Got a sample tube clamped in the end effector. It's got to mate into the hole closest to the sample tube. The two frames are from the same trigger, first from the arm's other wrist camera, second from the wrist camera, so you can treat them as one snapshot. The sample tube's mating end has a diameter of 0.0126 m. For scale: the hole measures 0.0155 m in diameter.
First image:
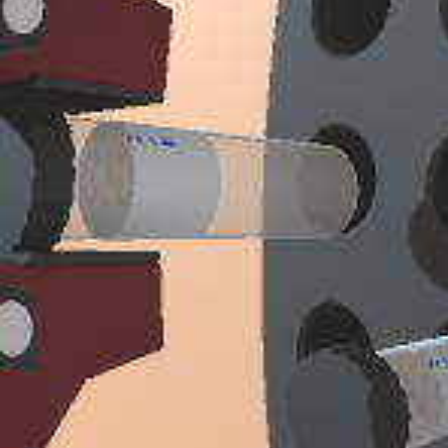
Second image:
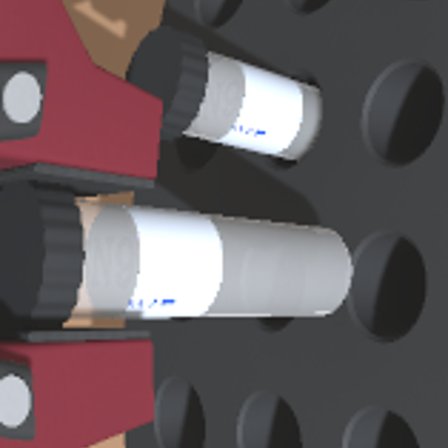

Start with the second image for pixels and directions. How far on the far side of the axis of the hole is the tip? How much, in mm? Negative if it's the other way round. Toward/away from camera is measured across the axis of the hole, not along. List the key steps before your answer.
The second image: tip at x=324, y=271, hole at x=384, y=285
The first image: tip at x=329, y=191, hole at x=335, y=180
Let g be the gap along the axis, d the offset away from the second image's camera, and s the offset downward in the second image
s ≈ -1.3 mm
In the second image it looks 9.6 mm out along the axis: 0.64 g + 0.77 d + 0.01 s = 9.6
In the first image it looks 0.8 mm out along the axis: 0.66 g - 0.75 d - 0.02 s = 0.8
Solving: g = 7.9 mm, d = 5.9 mm
Answer: 5.9
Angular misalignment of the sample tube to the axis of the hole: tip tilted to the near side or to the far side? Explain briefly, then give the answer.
Tip at x=324, y=271
50 mm back along its center line: x=50, y=257
If it were straight, that would be at x=45, y=246
The difference has a component of 5.3 px to the near side
At about 4.0 px/mm, that's 5.3 / 4.0 = 1.3 mm
Its back end leans asin(1.3 / 50) = 1° that way, so its tip points to the far side
Answer: Far side
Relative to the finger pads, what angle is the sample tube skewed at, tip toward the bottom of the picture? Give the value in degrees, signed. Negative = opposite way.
0
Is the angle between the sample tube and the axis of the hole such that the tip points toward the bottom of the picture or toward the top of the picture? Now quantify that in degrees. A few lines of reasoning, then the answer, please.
Tip at x=324, y=271
50 mm back along its center line: x=50, y=257
If it were straight, that would be at x=45, y=246
The difference has a component of 10.7 px toward the bottom of the picture
At about 9.66 px/mm, that's 10.7 / 9.66 = 1.1 mm
Its back end leans asin(1.1 / 50) = 1° that way, so its tip points toward the top of the picture
Answer: Up, 1°
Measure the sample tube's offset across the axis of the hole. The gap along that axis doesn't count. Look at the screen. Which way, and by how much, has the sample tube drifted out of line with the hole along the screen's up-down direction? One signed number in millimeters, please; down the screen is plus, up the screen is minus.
-1.3 mm
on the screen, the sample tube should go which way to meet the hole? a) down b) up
a
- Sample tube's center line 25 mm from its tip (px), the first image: x=202, y=185
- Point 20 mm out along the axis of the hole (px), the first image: x=245, y=178
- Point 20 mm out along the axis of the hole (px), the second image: x=295, y=279
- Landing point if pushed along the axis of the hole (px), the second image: x=357, y=274
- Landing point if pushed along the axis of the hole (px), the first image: x=363, y=192
